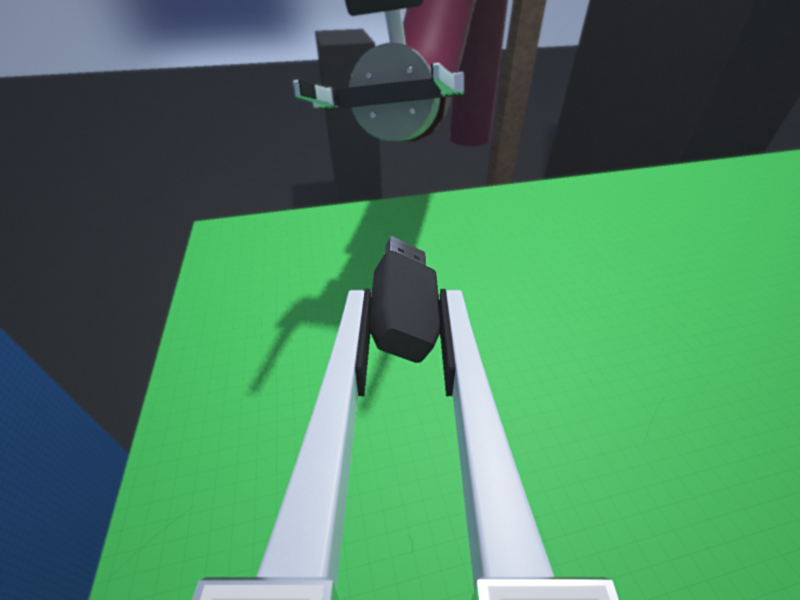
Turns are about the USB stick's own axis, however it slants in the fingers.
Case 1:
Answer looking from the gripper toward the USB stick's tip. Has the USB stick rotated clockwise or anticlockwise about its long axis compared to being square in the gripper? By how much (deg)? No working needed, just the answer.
28.5° clockwise
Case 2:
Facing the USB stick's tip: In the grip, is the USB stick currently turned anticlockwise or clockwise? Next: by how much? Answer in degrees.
28.5° anticlockwise
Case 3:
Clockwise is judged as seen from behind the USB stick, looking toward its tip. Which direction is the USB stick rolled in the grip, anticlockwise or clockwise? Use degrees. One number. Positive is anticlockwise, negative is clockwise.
-28.5
